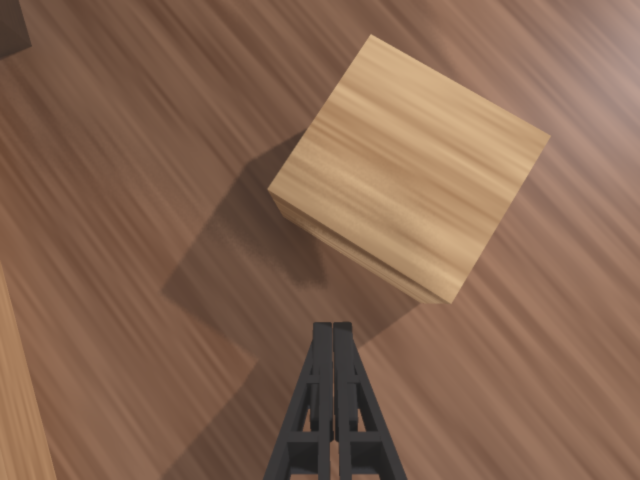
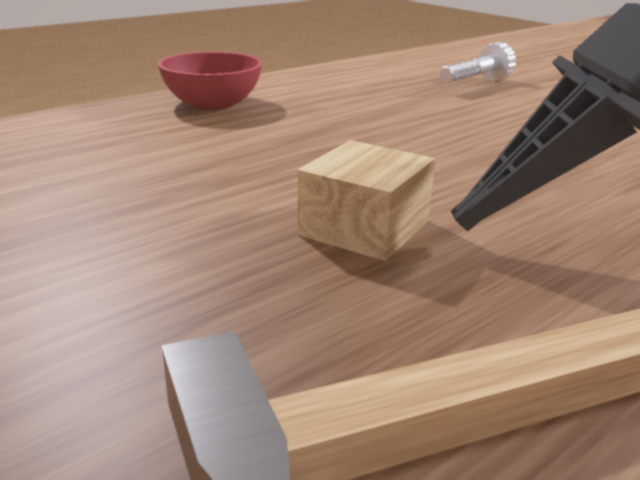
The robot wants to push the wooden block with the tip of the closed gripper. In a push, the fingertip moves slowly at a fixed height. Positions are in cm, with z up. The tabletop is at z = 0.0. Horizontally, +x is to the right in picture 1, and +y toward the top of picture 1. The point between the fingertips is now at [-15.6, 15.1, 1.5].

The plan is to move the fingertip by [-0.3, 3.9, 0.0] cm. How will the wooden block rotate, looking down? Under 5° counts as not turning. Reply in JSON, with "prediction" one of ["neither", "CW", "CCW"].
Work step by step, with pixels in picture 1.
The push goes from [332, 333] to [323, 212].
In picture 1, it goes mostly up.
The center of mass is at [398, 181]. Projected to the push's height, it's at [396, 185].
The push's line passes left of the center of mass.
Pushing up, left of the center of mass, turns it clockwise.
Answer: {"prediction": "CW"}

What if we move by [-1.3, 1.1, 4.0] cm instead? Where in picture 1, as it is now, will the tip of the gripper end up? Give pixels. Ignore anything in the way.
[274, 297]

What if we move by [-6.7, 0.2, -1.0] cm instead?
[137, 323]
